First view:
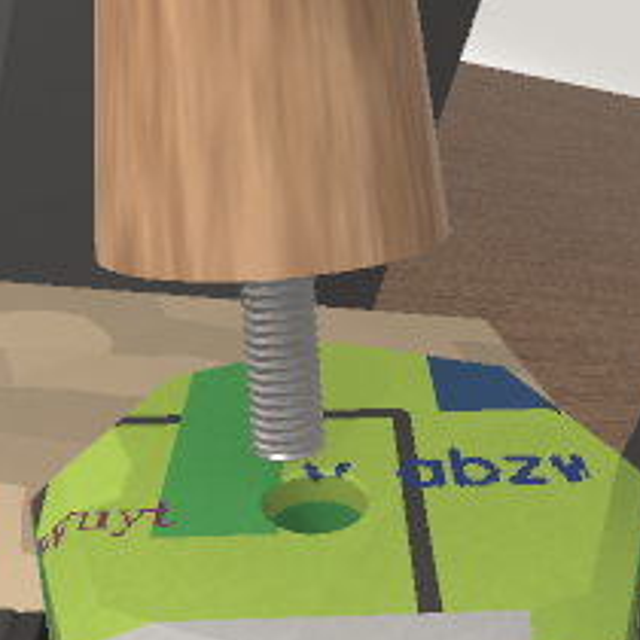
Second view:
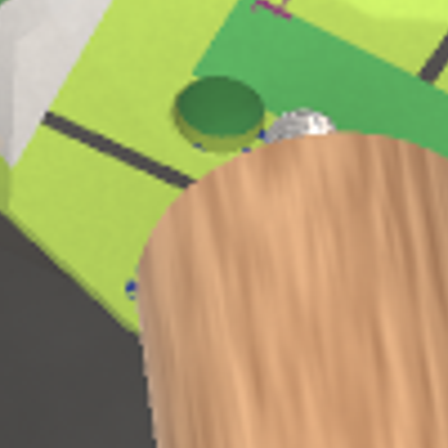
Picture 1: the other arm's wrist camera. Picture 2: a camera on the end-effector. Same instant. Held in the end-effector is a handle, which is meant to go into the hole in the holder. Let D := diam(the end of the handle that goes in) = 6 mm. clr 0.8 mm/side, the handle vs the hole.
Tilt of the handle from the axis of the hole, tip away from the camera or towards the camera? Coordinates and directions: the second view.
Towards
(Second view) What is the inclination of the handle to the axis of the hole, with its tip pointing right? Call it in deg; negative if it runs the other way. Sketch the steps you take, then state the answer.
Tip at [301, 137]
30 mm back along its center line: [348, 426]
If it were straight, that would be at [281, 413]
The difference has a component of 69.4 px right
At about 15.78 px/mm, that's 69.4 / 15.78 = 4.4 mm
Its tail end leans asin(4.4 / 30) = 8° that way, so its tip points left
Final answer: -8
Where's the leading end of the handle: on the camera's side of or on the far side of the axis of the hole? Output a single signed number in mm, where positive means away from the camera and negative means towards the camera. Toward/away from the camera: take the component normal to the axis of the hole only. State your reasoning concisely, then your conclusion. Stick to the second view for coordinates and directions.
The second view: tip at [301, 137], hole at [219, 118]
The first view: tip at [289, 447], hole at [316, 499]
Let g be the gap along the axis, d the offset away from the second view's camera, and s the offset to the right in the second view
s ≈ 6.8 mm
In the second view it looks 0.5 mm out along the axis: 0.57 g + 0.82 d - 0.04 s = 0.5
In the first view it looks 4.1 mm out along the axis: 0.83 g + 0.21 d + 0.52 s = 4.1
Solving: g = 0.5 mm, d = 0.6 mm
Final answer: +0.6
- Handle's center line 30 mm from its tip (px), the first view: [261, 67]
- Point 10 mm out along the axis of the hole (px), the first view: [311, 377]
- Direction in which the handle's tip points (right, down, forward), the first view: [0.06, 0.98, 0.17]
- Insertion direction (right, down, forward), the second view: [0.01, -0.47, 0.88]
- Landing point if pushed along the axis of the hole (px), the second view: [301, 133]
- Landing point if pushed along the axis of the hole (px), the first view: [289, 453]
